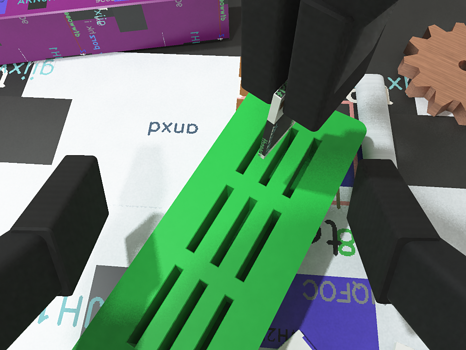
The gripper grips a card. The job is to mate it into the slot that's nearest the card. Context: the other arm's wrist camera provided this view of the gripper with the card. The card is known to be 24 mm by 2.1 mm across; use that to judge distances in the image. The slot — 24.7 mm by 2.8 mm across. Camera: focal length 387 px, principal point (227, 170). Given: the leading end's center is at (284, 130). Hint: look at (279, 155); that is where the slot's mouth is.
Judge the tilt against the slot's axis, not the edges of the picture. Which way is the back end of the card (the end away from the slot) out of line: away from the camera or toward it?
Toward it
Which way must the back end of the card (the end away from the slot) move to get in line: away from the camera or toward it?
Away from the camera
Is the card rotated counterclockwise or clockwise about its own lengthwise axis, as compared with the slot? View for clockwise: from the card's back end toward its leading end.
clockwise
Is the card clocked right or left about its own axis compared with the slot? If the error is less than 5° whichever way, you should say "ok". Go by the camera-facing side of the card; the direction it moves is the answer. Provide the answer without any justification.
left
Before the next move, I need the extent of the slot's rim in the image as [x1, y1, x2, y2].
[258, 127, 298, 186]
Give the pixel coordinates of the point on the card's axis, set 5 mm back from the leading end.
(287, 122)
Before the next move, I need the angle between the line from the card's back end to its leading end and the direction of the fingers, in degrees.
6°
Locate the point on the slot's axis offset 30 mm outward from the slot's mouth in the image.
(289, 102)
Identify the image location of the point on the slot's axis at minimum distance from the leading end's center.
(284, 129)
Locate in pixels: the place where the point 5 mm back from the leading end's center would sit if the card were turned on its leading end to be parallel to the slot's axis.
(286, 121)
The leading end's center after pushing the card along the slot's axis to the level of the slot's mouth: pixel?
(279, 156)
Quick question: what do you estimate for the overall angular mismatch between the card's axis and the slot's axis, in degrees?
6°
